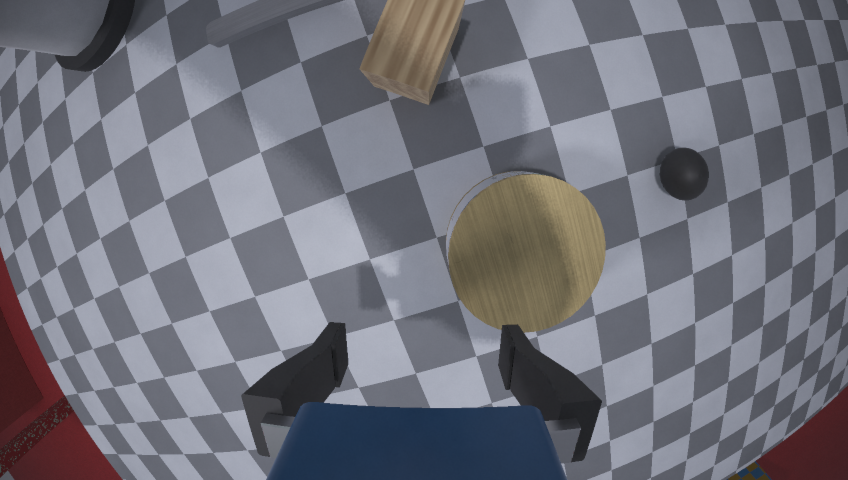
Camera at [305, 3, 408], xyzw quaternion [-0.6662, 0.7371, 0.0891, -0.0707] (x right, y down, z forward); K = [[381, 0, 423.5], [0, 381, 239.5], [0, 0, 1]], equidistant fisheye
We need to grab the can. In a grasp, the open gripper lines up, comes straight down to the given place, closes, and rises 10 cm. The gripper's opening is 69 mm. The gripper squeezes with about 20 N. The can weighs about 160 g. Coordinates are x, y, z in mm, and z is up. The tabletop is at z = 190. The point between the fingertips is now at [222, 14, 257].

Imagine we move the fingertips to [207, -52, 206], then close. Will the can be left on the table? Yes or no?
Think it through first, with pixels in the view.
Open fingertips: [481, 314] and [590, 311]
Their height above the table: 16 mm
Way in: a finger hits the can at [486, 311].
Answer: Yes

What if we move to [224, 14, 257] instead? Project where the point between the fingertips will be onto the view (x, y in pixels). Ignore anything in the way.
[422, 341]

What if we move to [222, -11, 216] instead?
[469, 304]

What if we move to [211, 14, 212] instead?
[426, 324]

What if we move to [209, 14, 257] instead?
[426, 369]
